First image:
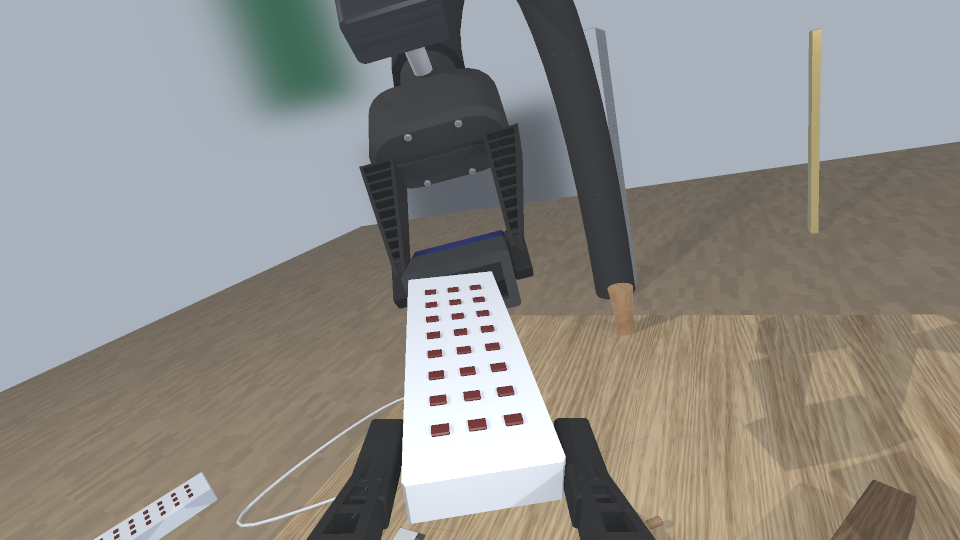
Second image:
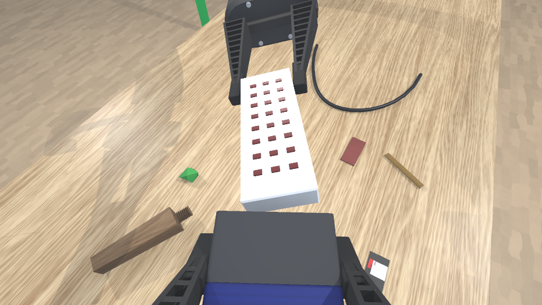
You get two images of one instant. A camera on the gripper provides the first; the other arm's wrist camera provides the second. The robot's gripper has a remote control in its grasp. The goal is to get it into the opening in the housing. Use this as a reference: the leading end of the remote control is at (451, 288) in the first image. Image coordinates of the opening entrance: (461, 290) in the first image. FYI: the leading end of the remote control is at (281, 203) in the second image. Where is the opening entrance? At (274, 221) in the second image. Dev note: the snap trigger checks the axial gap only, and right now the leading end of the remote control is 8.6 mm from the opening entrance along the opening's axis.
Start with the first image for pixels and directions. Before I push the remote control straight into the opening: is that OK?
Not yet. Swing the remote control's back end 8.4° to the left and 4.5° toward the viewer, pivoting on its leading end. Turn it 11.3° anticlockwise, as seen from its back end. Shift the remote control 5 mm to the right and 4 mm away from the viewer. Then guide it straight in.
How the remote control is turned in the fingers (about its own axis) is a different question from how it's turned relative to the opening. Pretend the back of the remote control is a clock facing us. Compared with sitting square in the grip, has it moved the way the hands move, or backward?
It has moved backward, 2.8°.
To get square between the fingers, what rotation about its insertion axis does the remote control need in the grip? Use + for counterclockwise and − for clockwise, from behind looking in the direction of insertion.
-2.8°
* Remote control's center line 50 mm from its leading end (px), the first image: (461, 345)
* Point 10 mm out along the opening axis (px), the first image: (461, 297)
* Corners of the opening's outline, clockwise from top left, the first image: (413, 283), (500, 261), (509, 298), (424, 318)
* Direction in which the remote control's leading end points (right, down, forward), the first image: [-0.14, -0.40, 0.91]
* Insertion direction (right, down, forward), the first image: [0.00, -0.31, 0.95]
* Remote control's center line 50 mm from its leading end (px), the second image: (273, 136)
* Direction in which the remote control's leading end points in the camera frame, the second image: [0.08, 0.76, -0.65]
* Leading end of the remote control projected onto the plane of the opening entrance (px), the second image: (281, 218)
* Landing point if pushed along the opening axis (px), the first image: (452, 282)
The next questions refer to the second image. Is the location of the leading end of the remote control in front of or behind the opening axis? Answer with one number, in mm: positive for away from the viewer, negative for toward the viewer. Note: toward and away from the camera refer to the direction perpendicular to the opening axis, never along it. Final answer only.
-5
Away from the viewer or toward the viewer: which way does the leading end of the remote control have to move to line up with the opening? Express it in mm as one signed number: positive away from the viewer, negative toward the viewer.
5
